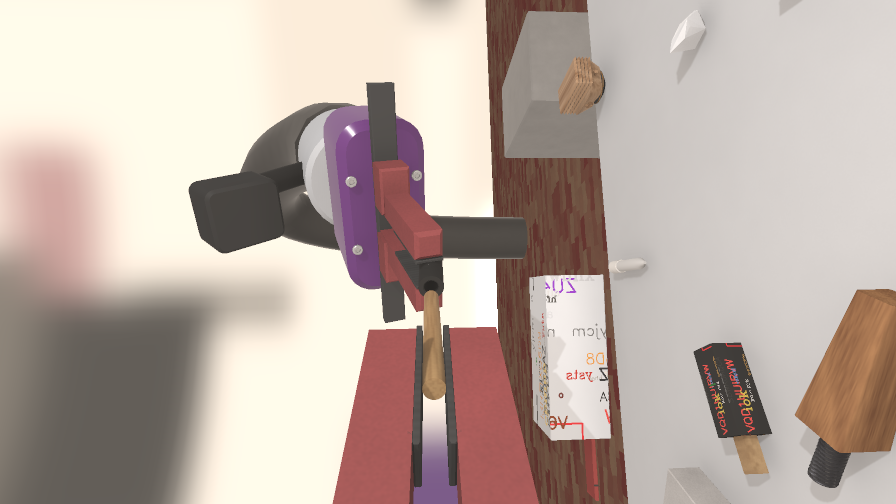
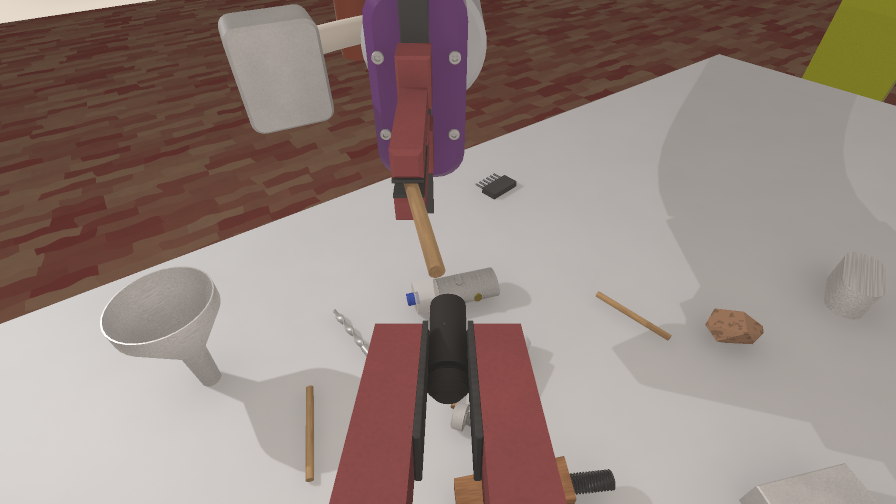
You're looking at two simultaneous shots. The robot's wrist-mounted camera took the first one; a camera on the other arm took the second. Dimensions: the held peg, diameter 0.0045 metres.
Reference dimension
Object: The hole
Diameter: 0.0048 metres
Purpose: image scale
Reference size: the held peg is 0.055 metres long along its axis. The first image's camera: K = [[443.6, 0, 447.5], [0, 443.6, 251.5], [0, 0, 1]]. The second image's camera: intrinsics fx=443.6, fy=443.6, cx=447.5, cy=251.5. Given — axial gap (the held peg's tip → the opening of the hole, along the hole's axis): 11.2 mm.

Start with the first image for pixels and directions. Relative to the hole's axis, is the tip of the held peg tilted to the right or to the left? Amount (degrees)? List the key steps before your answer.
Tip at (431, 297)
50 mm back along its center line: (433, 375)
If it were straight, that would be at (432, 422)
The difference has a component of 1.7 px to the right
At about 4.95 px/mm, that's 1.7 / 4.95 = 0.3 mm
Its tail end leans asin(0.3 / 50) = 0° that way
Final answer: 0°
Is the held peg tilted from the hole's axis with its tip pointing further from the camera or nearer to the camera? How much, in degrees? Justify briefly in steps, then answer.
If it were straight, the held peg would be seen about 31° from end-on
It's seen about 18° from end-on
Its tail end leans 31 - 18 = 13° nearer to the camera, so its tip points further from the camera
Final answer: further, 13°
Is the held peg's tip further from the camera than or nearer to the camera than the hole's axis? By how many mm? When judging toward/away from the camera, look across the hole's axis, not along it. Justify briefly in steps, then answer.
The first image: tip at (431, 297), hole at (431, 287)
The second image: tip at (437, 271), hole at (448, 305)
Let g be the gap along the axis, d the offset away from the first image's camera, and s the offset to the right in the first image
s ≈ 0.0 mm
In the first image it looks 3.1 mm out along the axis: 0.49 g + 0.87 d = 3.1
In the second image it looks 8.7 mm out along the axis: 0.77 g - 0.64 s = 8.7
Solving: g = 11.3 mm, d = -2.8 mm
Final answer: nearer, 2.8 mm
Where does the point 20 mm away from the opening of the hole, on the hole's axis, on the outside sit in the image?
(431, 321)
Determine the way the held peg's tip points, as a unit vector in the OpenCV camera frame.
[-0.05, -0.21, 0.98]
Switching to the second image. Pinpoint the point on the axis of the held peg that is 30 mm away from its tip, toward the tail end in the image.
(416, 203)
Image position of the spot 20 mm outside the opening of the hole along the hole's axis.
(448, 248)
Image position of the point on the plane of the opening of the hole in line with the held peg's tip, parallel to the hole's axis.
(436, 305)
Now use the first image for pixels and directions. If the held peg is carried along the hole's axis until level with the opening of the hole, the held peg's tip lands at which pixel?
(431, 279)
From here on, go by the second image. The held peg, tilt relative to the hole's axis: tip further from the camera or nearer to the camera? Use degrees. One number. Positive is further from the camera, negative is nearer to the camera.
-1
